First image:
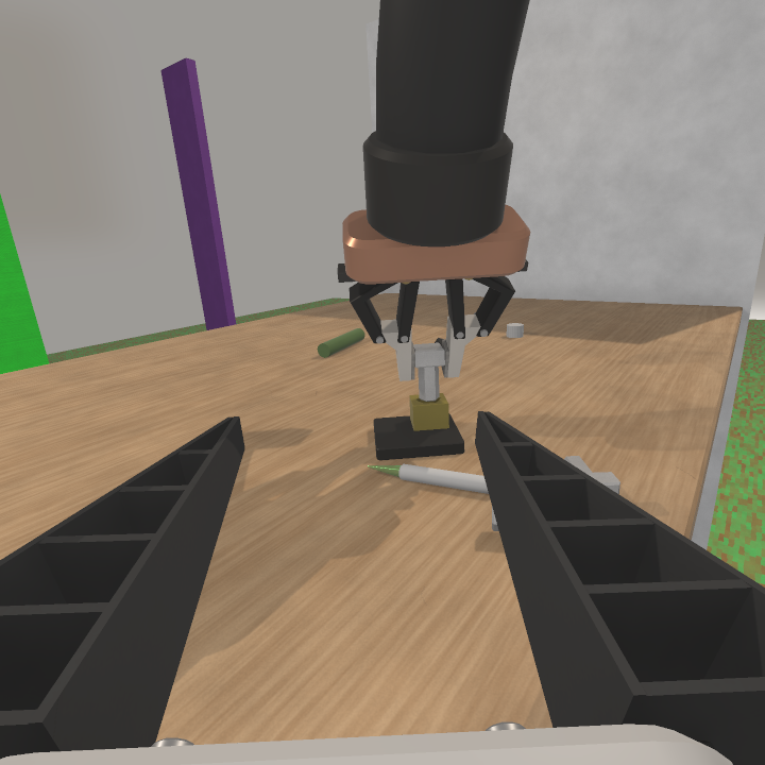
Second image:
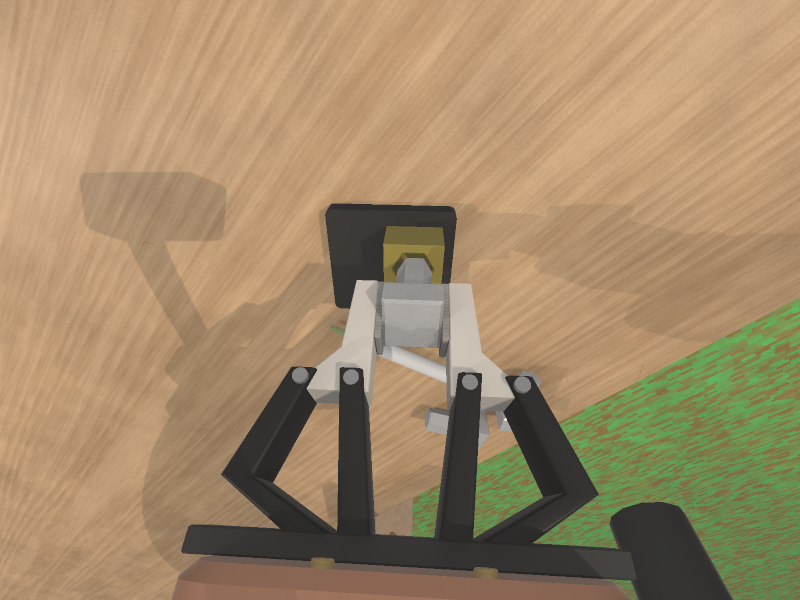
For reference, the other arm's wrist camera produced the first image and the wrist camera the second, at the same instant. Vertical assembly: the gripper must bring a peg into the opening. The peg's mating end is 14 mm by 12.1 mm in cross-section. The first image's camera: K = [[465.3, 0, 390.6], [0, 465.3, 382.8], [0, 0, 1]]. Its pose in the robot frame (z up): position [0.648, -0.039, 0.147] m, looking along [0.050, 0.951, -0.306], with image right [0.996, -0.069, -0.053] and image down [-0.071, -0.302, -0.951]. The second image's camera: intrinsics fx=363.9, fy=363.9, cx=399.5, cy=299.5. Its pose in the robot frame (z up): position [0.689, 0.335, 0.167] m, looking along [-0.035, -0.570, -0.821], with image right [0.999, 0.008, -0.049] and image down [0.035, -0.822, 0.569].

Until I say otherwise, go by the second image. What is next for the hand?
It's lined up and straight, so push it straight in.
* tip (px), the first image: (429, 398)
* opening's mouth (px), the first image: (428, 399)
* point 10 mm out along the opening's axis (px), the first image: (428, 385)
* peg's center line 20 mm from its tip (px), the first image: (428, 370)
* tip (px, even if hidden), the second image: (414, 270)
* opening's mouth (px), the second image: (413, 269)
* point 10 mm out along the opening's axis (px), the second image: (412, 282)
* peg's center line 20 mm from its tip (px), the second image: (413, 297)
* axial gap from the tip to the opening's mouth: 0.2 mm
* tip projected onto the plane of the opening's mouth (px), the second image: (414, 270)
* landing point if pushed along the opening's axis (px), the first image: (429, 399)
